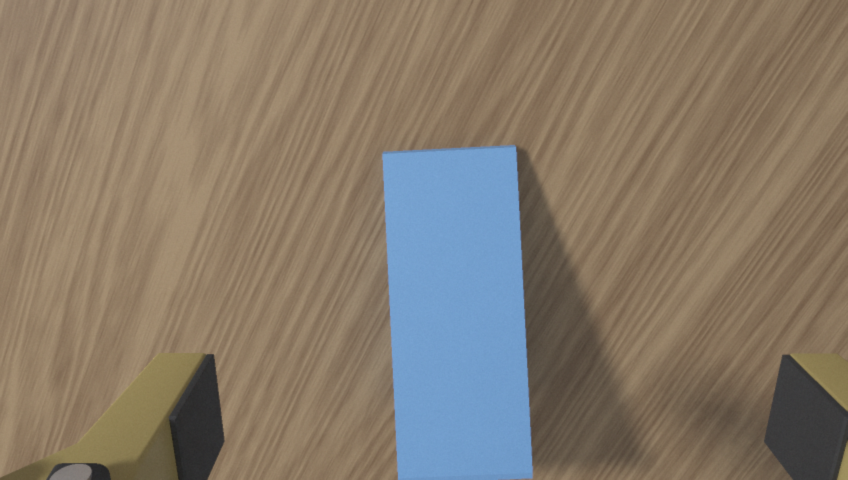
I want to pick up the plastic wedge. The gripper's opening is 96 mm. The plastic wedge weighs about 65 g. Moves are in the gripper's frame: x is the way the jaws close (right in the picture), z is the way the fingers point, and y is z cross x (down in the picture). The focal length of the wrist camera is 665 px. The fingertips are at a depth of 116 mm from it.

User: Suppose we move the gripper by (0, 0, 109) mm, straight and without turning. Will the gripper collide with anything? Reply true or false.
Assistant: true

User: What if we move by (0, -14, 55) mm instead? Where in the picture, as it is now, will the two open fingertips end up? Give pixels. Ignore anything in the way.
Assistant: (278, 222) and (671, 223)

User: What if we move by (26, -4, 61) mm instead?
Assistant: (388, 249) and (761, 249)
